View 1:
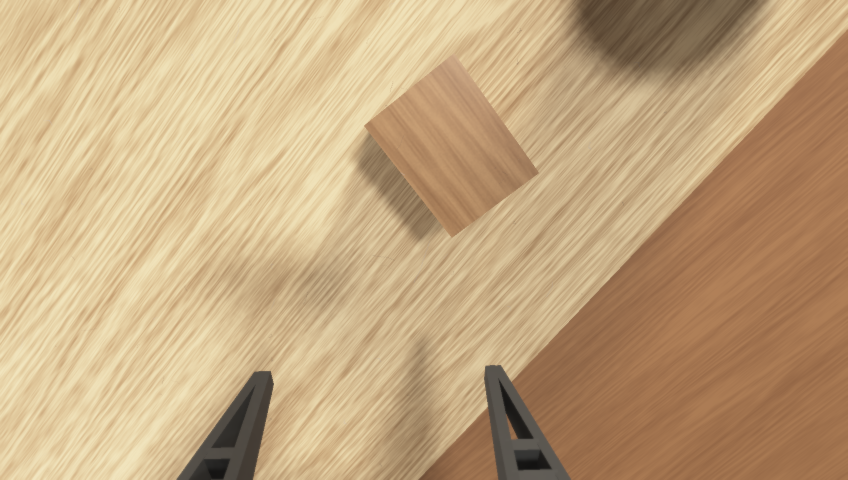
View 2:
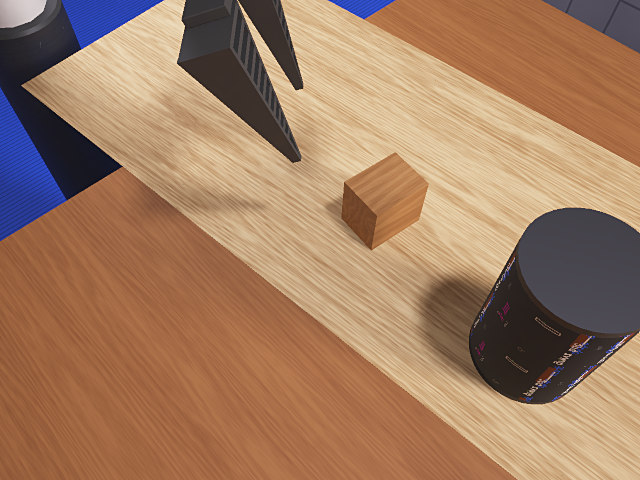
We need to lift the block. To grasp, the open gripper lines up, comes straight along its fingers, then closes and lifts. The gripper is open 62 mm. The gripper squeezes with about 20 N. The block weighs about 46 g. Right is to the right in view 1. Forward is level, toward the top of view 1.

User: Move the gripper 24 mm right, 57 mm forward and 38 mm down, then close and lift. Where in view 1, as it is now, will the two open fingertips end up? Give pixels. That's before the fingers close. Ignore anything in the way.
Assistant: (359, 164) and (542, 161)

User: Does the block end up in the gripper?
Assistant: Yes.

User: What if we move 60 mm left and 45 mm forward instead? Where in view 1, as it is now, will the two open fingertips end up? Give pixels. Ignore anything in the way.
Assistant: (30, 229) and (265, 225)

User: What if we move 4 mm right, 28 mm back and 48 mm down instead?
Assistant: (317, 379) and (474, 375)

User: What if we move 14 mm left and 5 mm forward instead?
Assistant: (221, 362) and (436, 357)

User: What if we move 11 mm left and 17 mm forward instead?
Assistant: (227, 323) and (446, 318)
